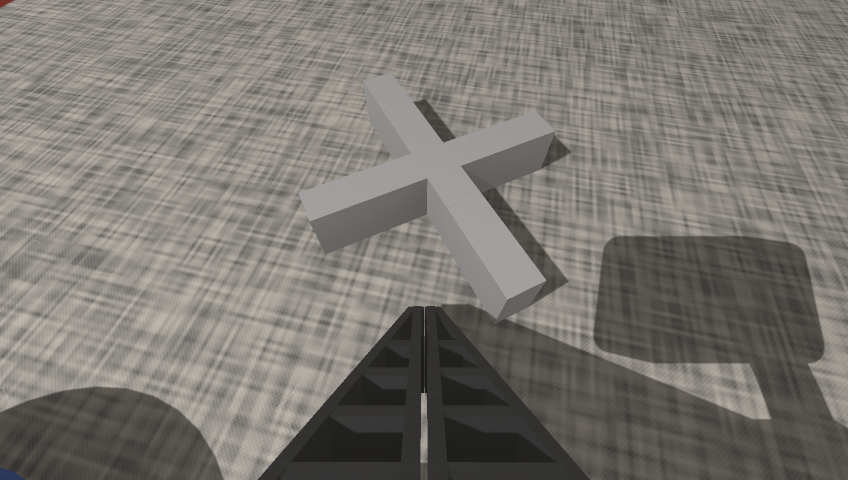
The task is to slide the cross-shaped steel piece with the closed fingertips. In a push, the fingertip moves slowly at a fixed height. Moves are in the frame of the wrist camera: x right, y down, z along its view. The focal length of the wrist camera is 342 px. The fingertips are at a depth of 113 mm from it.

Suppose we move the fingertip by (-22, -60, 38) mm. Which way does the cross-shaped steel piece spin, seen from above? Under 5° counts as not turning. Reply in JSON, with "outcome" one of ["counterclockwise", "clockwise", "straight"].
{"outcome": "clockwise"}

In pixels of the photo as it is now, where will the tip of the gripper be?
(374, 171)

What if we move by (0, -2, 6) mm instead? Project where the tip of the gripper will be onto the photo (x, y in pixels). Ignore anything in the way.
(424, 319)

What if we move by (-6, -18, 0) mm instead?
(405, 275)
